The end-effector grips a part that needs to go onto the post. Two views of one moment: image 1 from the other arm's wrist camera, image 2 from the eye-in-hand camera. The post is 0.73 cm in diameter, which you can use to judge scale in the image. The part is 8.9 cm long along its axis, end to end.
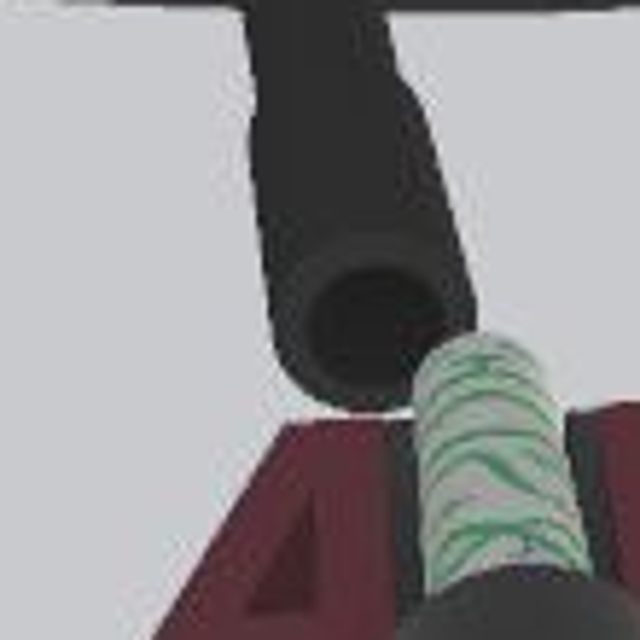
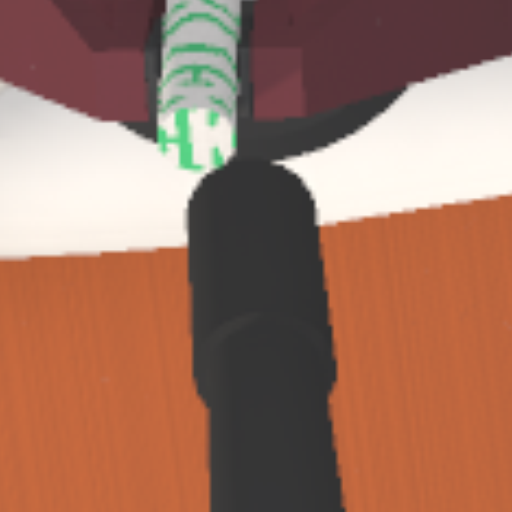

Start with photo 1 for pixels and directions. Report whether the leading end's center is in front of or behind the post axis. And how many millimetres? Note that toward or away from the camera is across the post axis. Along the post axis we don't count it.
0.6 mm in front
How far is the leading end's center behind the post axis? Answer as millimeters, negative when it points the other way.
-0.6
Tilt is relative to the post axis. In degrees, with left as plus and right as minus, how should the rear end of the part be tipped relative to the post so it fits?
-4°
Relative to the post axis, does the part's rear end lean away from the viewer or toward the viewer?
Toward
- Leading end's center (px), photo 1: x=375, y=327
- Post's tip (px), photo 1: x=481, y=398
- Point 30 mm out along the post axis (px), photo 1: x=456, y=228
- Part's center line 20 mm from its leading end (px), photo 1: x=345, y=172
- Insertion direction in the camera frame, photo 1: [0.09, 0.38, -0.92]
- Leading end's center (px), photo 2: x=251, y=215
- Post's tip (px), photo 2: x=196, y=139
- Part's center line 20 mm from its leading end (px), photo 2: x=262, y=341
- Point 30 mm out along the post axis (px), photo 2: x=185, y=368
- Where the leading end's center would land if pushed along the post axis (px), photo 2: x=253, y=135
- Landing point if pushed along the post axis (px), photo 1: x=379, y=398
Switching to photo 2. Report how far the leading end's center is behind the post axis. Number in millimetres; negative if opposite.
-0.9
